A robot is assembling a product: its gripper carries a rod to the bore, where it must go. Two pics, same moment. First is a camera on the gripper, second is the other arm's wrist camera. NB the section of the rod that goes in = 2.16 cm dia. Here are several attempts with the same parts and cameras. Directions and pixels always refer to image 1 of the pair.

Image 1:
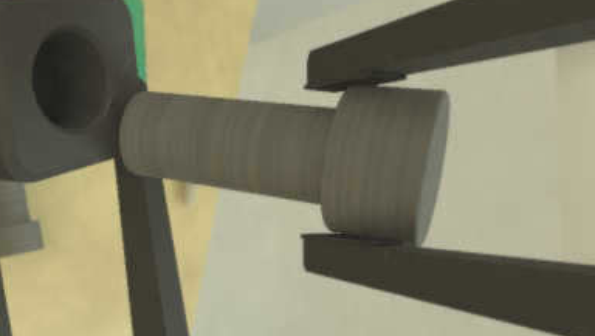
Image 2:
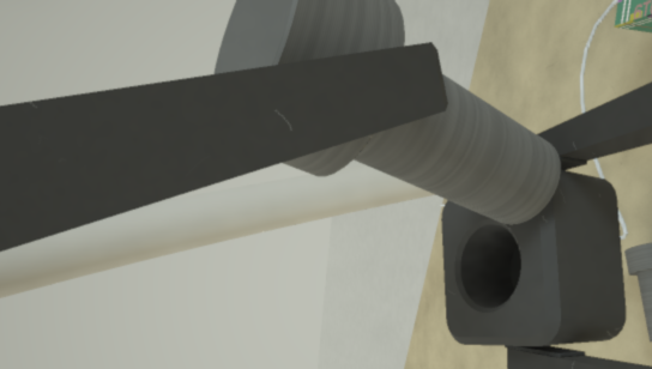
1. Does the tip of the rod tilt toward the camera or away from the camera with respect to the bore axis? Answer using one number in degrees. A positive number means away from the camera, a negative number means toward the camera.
-10
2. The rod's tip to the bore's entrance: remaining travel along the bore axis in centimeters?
0.23 cm

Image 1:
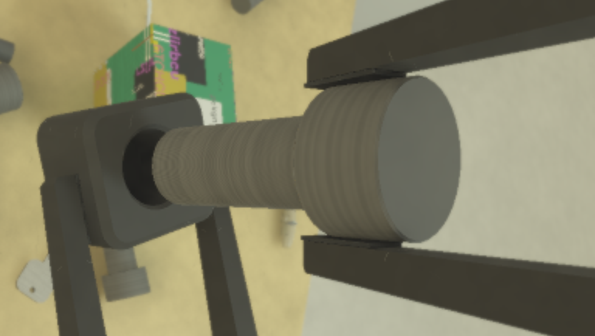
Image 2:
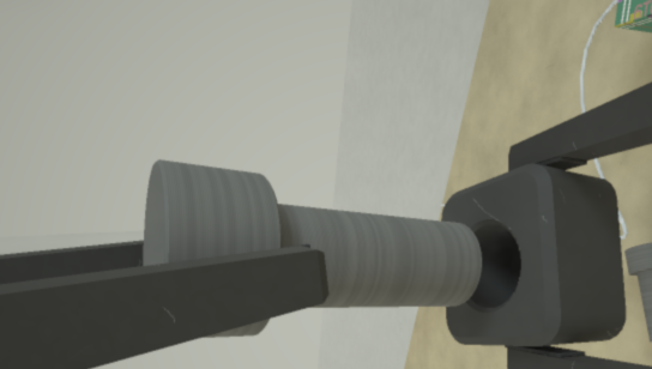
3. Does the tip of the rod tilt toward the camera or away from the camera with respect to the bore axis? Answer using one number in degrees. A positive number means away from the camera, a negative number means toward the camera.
0
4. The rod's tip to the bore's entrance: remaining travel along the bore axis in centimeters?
1.17 cm

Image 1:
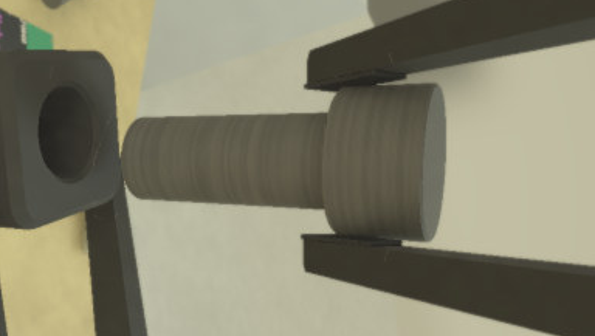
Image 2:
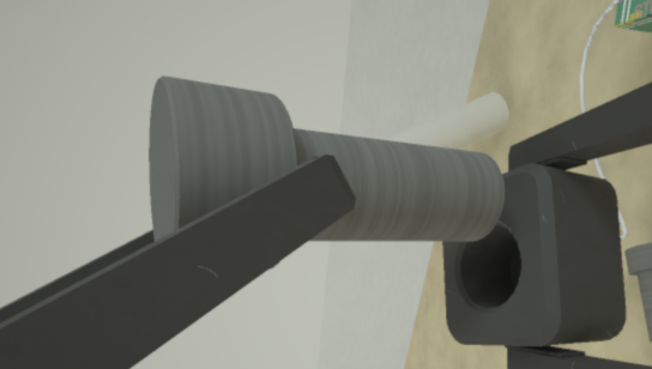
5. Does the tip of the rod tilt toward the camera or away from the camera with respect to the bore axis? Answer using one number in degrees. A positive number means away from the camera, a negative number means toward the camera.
4
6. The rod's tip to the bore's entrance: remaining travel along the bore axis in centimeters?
1.15 cm

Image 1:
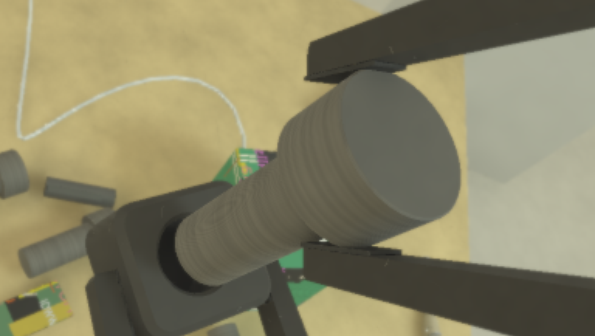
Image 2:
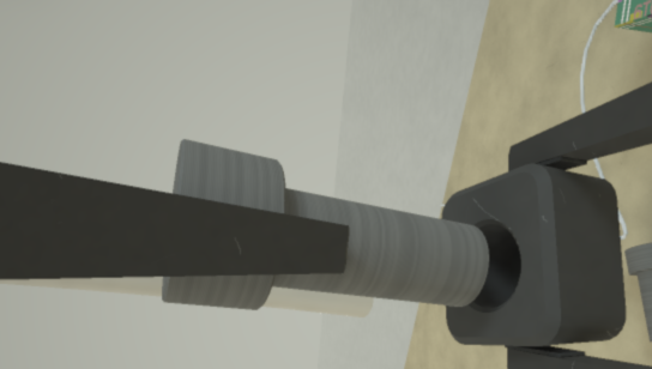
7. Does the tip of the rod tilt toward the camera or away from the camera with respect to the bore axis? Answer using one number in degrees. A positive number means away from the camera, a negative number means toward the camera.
-6
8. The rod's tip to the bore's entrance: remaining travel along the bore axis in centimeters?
0.83 cm

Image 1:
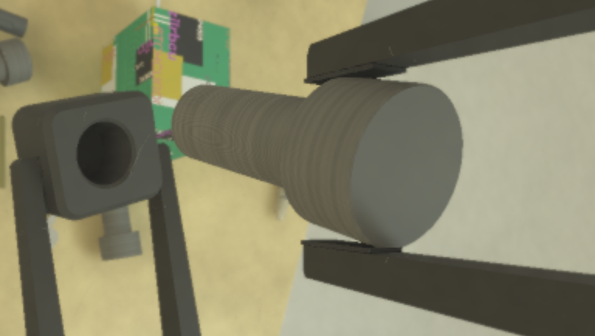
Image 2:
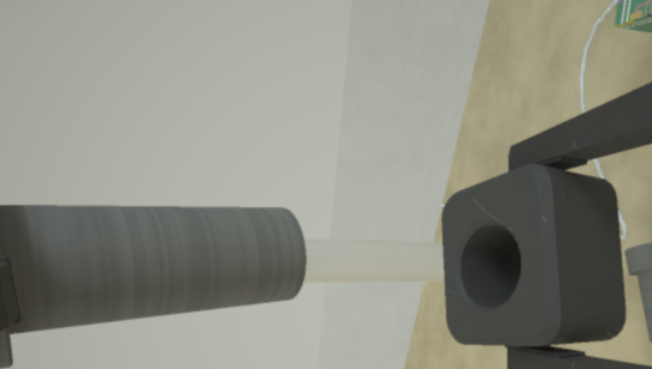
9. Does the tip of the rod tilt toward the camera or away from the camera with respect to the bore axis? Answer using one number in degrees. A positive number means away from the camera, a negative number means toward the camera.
5
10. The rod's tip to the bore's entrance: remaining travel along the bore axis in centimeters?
5.32 cm
